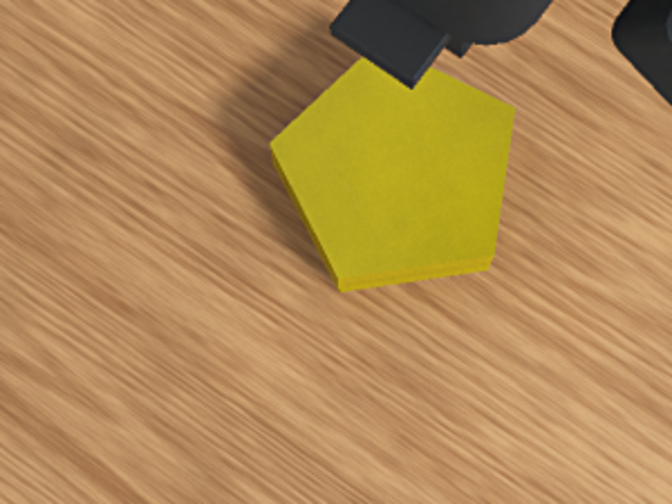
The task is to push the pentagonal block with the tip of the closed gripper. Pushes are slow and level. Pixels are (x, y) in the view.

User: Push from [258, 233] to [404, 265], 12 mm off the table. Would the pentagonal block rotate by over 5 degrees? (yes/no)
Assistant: yes
